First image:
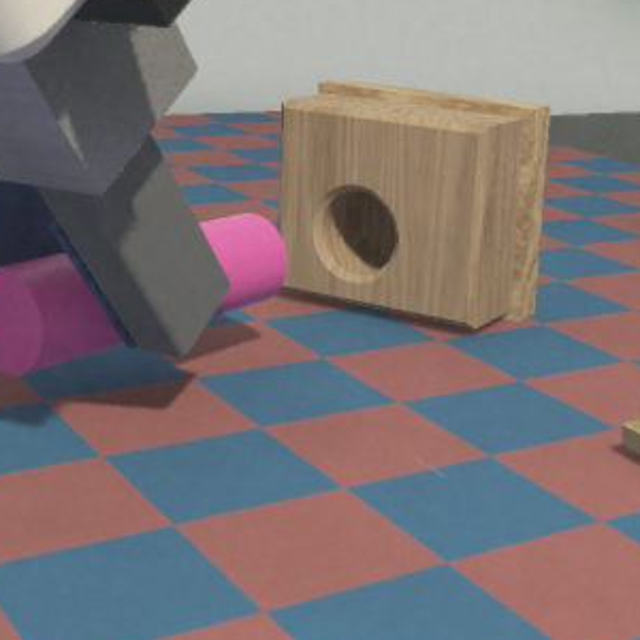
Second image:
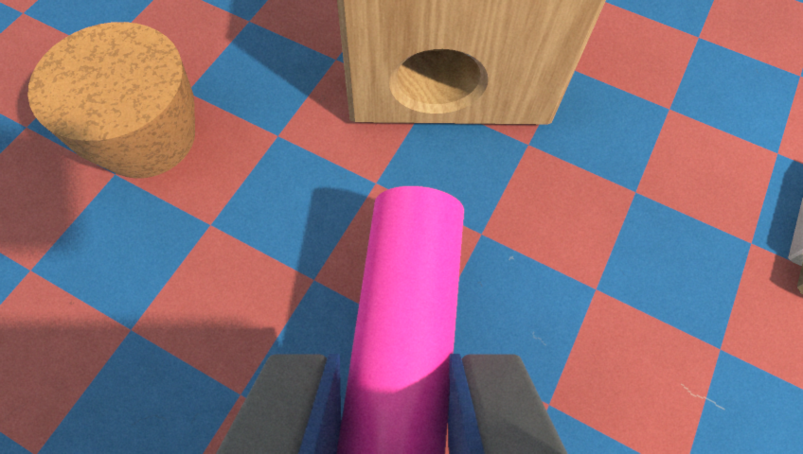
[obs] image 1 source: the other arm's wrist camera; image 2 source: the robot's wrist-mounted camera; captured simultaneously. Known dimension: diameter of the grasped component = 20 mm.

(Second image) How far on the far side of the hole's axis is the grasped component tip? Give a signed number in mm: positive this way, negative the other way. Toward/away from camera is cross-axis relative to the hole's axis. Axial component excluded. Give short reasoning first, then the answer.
The second image: tip at (419, 208), hole at (438, 83)
The first image: tip at (253, 257), hole at (354, 234)
Let g be the gap along the axis, d the offset away from the second image's camera, and s the offset to the right in the second image
s ≈ -5.3 mm
In the second image it looks 26.7 mm out along the axis: 0.78 g + 0.63 d + 0.01 s = 26.7
In the first image it looks -2.4 mm across the axis (down is positive): 0.94 d + 0.35 s = -2.4
Solving: g = 34.8 mm, d = -0.6 mm
Answer: -0.6
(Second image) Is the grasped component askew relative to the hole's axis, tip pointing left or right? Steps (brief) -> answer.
Tip at (419, 208)
50 mm back along its center line: (391, 446)
If it were straight, that would be at (422, 448)
The difference has a component of 30.7 px left
At about 5.37 px/mm, that's 30.7 / 5.37 = 5.7 mm
Its rear end leans asin(5.7 / 50) = 7° that way, so its tip points right
Answer: Right
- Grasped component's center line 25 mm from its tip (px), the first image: (172, 278)
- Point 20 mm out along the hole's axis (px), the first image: (309, 249)
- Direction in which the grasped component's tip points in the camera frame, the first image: [0.55, -0.17, 0.81]
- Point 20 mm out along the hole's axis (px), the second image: (440, 151)
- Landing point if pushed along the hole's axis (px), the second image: (417, 83)
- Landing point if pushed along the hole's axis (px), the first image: (336, 230)
